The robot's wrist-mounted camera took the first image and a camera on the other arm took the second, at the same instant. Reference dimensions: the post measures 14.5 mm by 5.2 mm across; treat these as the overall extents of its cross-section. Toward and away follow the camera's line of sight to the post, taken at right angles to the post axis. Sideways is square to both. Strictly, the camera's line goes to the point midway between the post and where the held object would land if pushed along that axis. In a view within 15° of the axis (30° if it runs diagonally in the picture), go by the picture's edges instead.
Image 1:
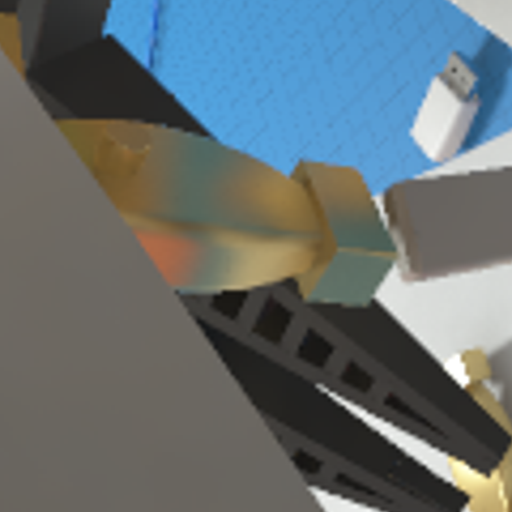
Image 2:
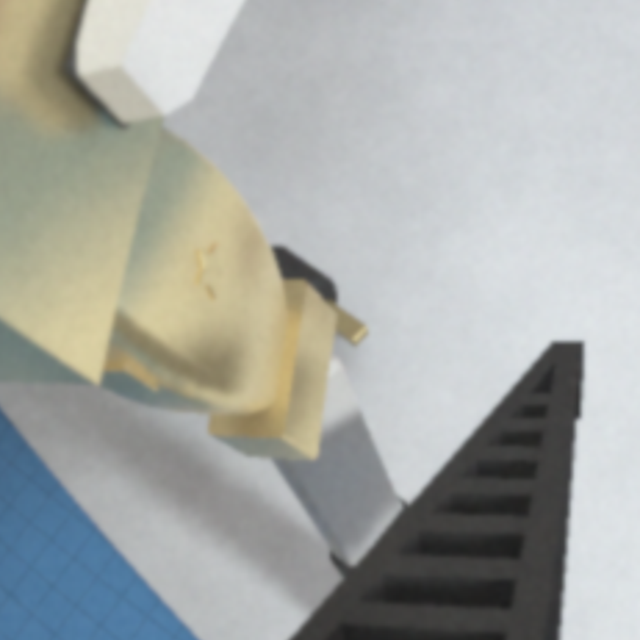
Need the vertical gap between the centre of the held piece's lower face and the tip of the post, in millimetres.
4.0
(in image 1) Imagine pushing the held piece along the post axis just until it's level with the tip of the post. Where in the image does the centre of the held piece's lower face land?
(385, 232)
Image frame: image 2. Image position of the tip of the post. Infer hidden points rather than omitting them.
(291, 387)
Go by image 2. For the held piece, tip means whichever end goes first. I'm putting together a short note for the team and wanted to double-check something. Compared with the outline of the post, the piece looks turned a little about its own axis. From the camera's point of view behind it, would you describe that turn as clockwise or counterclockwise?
Counterclockwise
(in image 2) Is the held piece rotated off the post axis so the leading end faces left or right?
right
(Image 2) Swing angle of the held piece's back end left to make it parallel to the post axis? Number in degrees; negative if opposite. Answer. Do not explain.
-12
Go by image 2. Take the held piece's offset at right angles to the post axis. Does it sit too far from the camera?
No.
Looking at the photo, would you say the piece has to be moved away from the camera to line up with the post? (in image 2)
Yes
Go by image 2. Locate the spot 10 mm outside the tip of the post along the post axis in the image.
(270, 346)
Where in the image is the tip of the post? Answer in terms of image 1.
(395, 233)
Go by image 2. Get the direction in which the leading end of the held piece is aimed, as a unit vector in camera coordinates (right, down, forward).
[0.21, 0.37, 0.90]
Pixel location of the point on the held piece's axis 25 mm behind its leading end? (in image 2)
(195, 305)
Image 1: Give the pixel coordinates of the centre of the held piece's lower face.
(363, 235)
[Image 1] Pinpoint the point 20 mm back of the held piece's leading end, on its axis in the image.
(239, 218)
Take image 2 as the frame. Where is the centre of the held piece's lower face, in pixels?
(291, 384)
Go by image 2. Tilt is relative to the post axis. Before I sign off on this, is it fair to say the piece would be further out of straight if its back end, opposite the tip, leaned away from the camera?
No
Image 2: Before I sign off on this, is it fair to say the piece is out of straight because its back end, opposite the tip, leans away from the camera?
No
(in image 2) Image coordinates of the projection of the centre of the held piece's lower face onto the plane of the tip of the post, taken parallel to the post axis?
(299, 400)
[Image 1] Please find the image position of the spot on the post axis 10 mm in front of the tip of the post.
(338, 241)
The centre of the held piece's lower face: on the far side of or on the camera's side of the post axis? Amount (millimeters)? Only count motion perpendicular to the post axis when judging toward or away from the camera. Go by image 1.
2.3 mm to the far side
